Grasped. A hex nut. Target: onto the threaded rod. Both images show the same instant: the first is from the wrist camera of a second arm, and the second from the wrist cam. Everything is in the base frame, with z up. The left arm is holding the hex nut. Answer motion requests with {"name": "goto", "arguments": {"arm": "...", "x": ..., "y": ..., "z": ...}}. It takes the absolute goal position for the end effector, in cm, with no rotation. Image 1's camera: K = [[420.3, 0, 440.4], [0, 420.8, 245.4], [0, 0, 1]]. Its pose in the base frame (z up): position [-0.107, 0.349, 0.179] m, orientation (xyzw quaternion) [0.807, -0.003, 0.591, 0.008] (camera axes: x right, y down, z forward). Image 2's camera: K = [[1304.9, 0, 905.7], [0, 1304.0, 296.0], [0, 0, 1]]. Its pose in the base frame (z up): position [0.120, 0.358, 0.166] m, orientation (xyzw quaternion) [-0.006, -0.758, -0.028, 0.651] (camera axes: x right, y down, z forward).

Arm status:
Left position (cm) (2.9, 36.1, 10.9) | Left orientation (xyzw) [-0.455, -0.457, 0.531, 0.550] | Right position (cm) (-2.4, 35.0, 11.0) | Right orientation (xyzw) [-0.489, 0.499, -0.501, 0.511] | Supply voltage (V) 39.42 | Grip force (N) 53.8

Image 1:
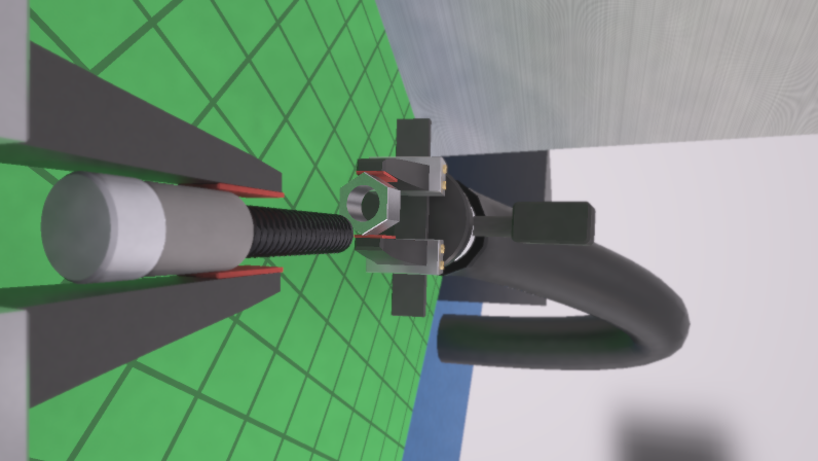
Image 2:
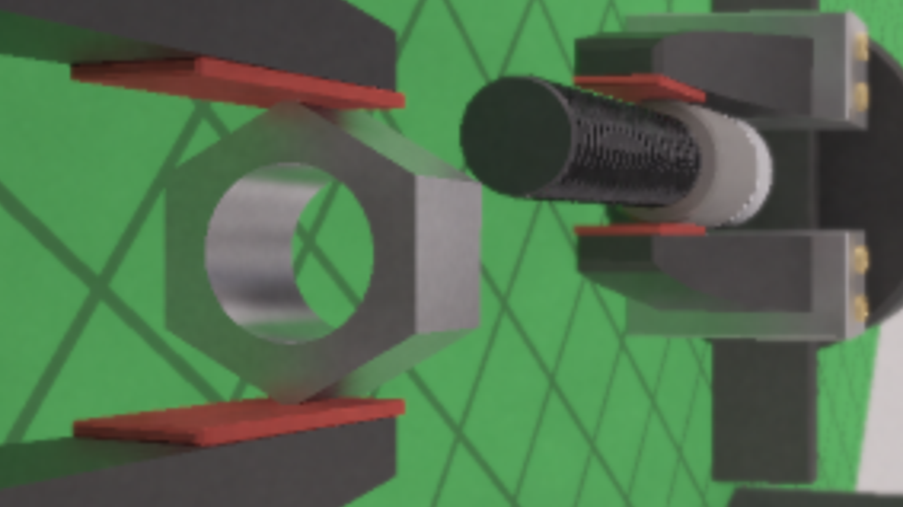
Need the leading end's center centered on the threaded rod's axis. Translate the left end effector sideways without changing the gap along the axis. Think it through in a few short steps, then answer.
Now at (2.9, 36.1, 10.9)
Move by (0.0, -1.1, 0.3)
x: 2.9 + 0.0 = 2.9
y: 36.1 - 1.1 = 35.0
z: 10.9 + 0.3 = 11.2
Answer: {"name": "goto", "arguments": {"arm": "left", "x": 2.9, "y": 35.0, "z": 11.2}}
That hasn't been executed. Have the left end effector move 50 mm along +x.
{"name": "goto", "arguments": {"arm": "left", "x": 7.9, "y": 36.1, "z": 10.9}}
